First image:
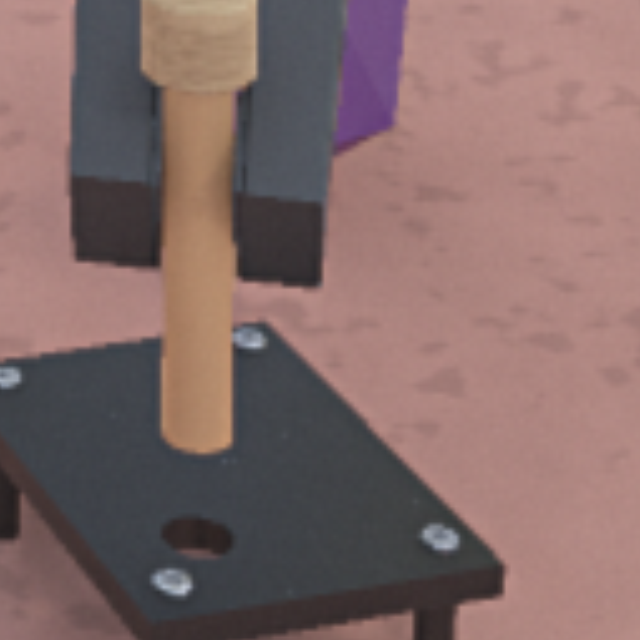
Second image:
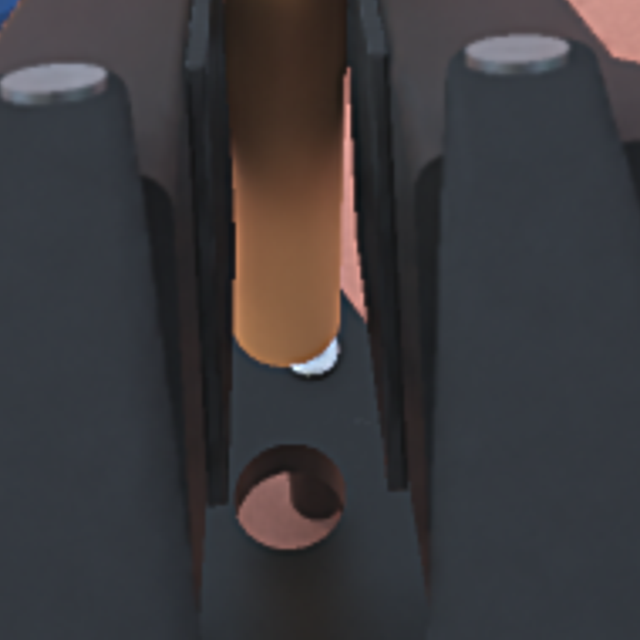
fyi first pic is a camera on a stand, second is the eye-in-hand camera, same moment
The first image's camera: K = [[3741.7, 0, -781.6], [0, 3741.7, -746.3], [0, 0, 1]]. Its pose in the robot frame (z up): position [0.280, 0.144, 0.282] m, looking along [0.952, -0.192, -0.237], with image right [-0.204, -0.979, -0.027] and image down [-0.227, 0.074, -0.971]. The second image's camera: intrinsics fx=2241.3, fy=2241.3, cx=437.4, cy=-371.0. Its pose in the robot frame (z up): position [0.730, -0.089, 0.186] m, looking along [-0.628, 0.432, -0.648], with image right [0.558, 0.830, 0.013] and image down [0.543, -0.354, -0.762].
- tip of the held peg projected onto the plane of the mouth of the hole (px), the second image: (292, 436)

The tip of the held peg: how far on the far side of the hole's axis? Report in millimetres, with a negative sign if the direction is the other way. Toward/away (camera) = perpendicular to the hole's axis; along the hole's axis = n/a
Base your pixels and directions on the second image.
4.9

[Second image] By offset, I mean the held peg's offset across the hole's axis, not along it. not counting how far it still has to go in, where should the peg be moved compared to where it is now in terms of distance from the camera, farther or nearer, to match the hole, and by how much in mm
nearer, 4.9 mm
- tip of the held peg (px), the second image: (286, 318)
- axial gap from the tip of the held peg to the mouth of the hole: 16.7 mm
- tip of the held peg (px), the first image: (197, 434)
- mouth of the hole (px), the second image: (290, 495)
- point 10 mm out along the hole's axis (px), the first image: (200, 462)
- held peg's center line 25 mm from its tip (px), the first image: (197, 241)
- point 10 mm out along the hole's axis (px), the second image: (286, 427)

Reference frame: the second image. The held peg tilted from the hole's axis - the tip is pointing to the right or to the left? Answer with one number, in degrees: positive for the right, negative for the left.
-2
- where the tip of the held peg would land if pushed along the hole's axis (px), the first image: (192, 559)
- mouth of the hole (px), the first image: (197, 536)
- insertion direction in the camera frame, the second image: [-0.01, 0.76, 0.65]
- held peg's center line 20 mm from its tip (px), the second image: (285, 154)

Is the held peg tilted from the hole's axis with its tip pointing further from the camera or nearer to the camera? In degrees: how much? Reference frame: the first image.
0°
